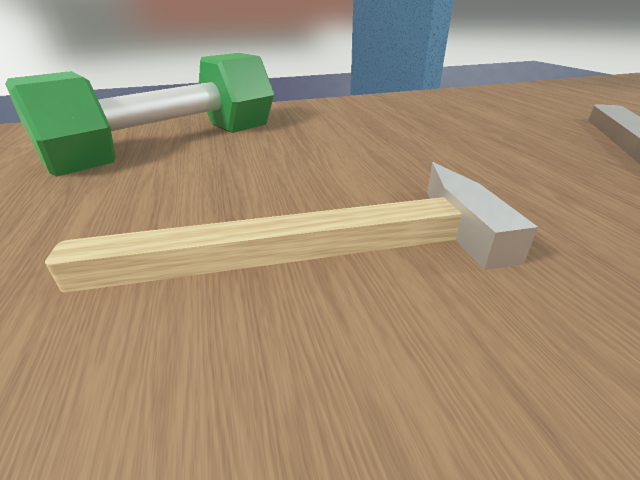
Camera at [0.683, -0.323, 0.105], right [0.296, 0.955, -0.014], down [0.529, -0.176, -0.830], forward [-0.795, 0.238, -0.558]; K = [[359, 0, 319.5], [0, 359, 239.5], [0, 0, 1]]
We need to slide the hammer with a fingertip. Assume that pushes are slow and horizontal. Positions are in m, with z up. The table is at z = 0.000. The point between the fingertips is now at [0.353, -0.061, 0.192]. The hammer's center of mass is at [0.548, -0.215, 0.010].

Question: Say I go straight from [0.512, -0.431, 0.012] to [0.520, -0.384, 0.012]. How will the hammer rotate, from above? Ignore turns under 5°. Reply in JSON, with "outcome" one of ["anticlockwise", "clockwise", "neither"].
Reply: {"outcome": "neither"}
